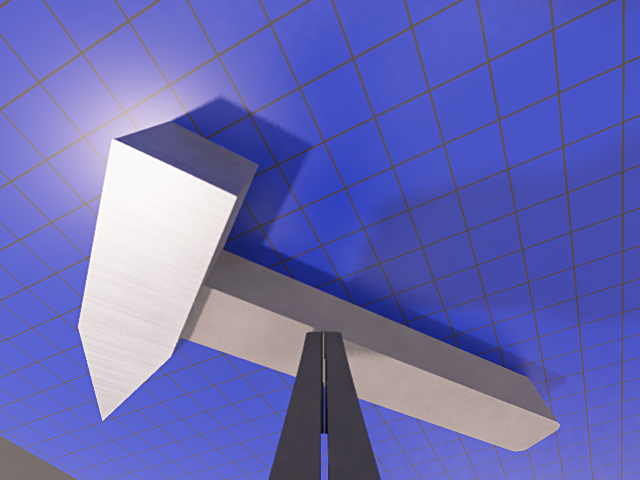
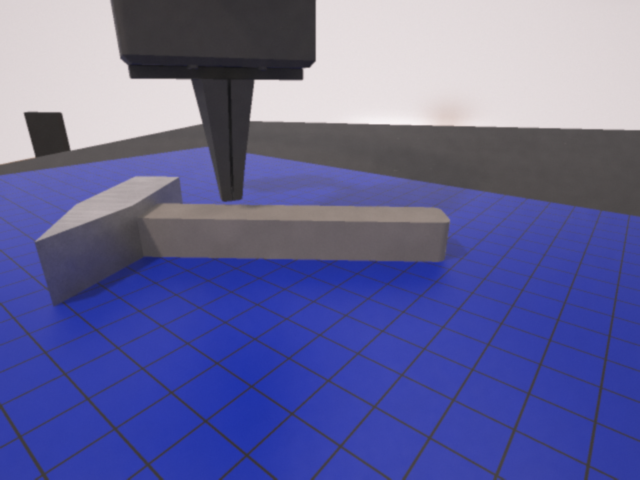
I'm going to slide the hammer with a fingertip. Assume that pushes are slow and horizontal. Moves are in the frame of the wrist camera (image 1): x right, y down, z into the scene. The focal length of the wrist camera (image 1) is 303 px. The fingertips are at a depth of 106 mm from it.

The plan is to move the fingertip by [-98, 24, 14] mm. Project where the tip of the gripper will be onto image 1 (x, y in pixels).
[76, 383]

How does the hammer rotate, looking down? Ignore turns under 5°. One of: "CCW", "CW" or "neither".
CW

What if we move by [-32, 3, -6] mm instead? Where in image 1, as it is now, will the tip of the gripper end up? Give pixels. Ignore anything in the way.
[226, 349]
